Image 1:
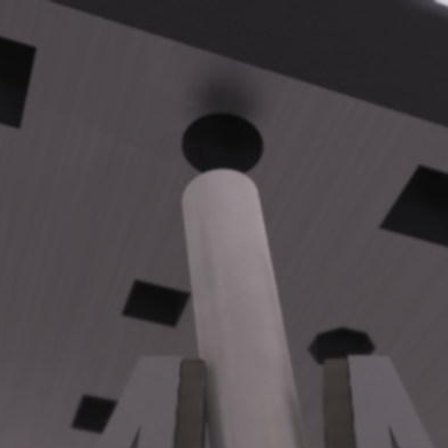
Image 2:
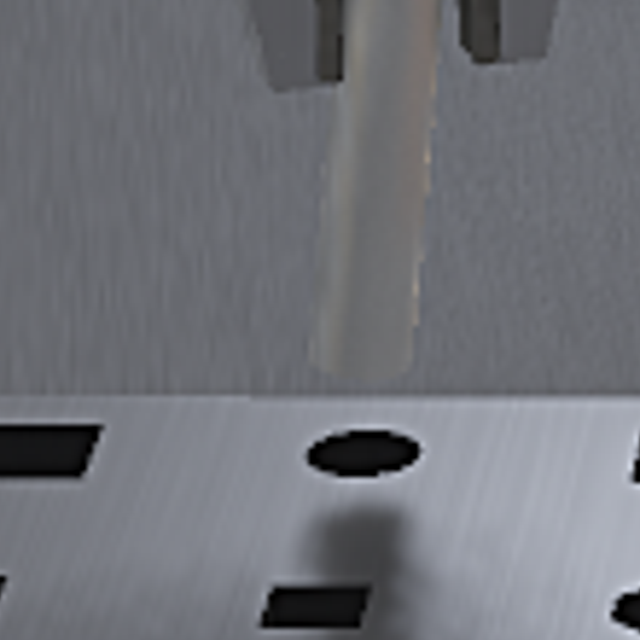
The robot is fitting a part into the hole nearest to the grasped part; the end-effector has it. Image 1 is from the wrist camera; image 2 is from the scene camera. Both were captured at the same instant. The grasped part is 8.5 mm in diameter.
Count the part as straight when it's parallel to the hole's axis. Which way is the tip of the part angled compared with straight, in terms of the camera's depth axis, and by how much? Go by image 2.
Toward the camera, 2°

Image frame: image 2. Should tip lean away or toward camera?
away

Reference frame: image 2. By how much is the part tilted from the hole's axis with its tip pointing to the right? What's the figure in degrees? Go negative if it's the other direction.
-7
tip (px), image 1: (220, 199)
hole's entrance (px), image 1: (222, 146)
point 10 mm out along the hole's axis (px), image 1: (219, 204)
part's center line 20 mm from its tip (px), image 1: (240, 334)
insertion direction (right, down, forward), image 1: [0.00, -0.77, 0.64]
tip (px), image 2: (359, 361)
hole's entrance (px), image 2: (363, 453)
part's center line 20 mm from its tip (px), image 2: (379, 133)
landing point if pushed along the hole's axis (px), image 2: (364, 456)
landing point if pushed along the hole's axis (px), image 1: (222, 150)
